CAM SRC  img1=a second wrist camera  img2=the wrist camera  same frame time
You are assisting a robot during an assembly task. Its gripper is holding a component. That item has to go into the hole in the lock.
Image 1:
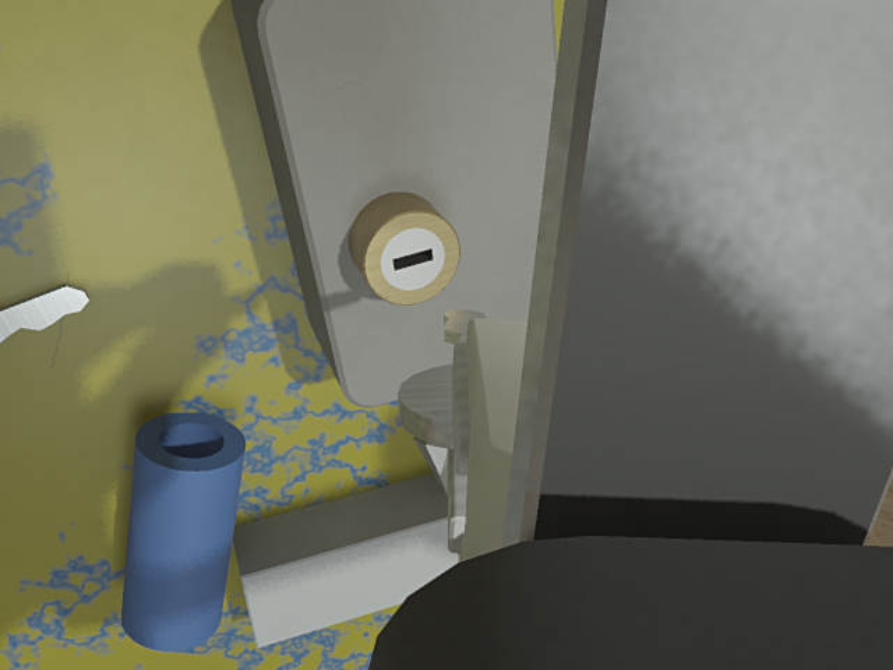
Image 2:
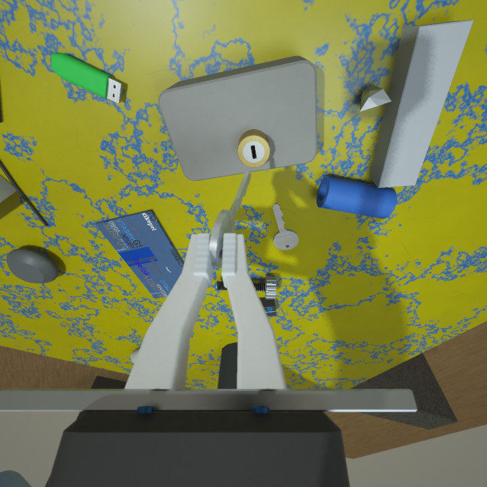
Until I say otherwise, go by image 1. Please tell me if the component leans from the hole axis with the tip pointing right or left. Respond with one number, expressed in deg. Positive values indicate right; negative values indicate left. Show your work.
Tip at (458, 315)
10 mm back along its center line: (465, 329)
If it were straight, that would be at (478, 340)
The difference has a component of 12.6 px left
At about 5.5 px/mm, that's 12.6 / 5.5 = 2.3 mm
Its rear end leans asin(2.3 / 10) = 13° that way, so its tip points right
=> 13

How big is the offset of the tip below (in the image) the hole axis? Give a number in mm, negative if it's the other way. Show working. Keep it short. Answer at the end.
Tip at (458, 315), hole at (413, 259)
Gap along the axis ≈ 31.2 mm
Pushed straight in, it lands at (406, 250)
Its miss has a component of 10.1 px up in the image
Scale that way ≈ 4.32 px/mm
Offset = 10.1 / 4.32 = 2.3 mm
=> -2.3

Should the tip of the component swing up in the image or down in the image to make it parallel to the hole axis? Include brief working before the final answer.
Tip at (458, 315)
10 mm back along its center line: (465, 329)
If it were straight, that would be at (478, 340)
The difference has a component of 12.2 px up in the image
At about 5.08 px/mm, that's 12.2 / 5.08 = 2.4 mm
Its rear end leans asin(2.4 / 10) = 14° that way, so its tip points down in the image
=> Up

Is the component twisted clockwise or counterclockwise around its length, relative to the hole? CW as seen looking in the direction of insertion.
Clockwise

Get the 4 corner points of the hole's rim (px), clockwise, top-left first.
(392, 259), (431, 248), (433, 259), (394, 271)

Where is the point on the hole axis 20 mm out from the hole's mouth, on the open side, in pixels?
(445, 299)

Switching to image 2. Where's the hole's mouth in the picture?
(253, 152)

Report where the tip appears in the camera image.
(249, 174)

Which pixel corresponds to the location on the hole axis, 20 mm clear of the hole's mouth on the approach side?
(253, 164)

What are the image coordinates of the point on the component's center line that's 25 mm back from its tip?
(236, 205)

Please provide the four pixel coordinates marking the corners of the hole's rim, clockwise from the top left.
(250, 145), (254, 145), (256, 158), (252, 159)

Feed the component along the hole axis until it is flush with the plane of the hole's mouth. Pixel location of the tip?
(250, 154)
